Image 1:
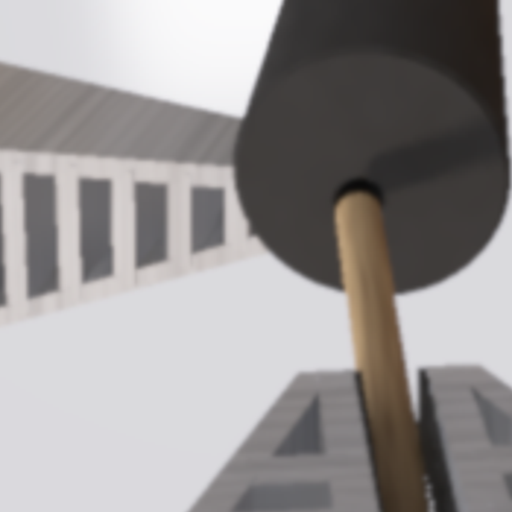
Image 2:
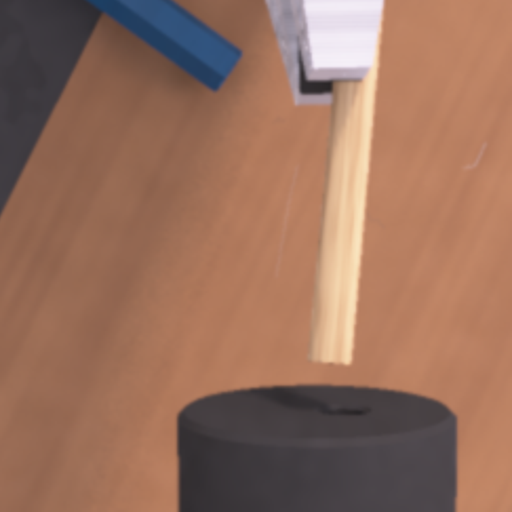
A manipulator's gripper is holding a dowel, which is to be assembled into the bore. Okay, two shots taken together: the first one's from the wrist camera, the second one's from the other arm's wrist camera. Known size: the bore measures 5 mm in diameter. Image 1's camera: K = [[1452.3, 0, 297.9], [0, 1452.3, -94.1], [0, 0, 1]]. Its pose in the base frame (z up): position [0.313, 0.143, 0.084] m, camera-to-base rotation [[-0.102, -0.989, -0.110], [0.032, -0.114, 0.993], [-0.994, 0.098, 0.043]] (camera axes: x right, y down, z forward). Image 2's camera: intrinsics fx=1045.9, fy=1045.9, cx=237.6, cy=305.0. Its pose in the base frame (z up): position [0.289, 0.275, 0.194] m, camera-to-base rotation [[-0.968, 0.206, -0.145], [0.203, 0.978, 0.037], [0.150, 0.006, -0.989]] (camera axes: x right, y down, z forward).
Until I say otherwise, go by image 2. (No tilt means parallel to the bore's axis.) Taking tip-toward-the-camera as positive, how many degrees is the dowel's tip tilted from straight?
9.7 degrees
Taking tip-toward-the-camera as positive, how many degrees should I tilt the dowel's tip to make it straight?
-9.7 degrees
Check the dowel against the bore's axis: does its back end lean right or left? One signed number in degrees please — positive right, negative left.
5.2
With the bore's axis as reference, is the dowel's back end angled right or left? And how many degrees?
Right, 5.2°
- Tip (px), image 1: x=358, y=212
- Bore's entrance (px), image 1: x=360, y=201
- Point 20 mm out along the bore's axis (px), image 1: x=346, y=307
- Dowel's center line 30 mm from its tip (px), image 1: x=389, y=428
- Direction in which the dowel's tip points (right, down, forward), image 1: [-0.05, -0.41, 0.91]
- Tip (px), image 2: x=329, y=362
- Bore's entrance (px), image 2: x=343, y=409
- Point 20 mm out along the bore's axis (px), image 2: x=343, y=219
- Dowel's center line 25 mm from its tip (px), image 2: x=350, y=128
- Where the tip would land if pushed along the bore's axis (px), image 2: x=329, y=409
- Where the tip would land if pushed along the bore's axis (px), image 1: x=361, y=188
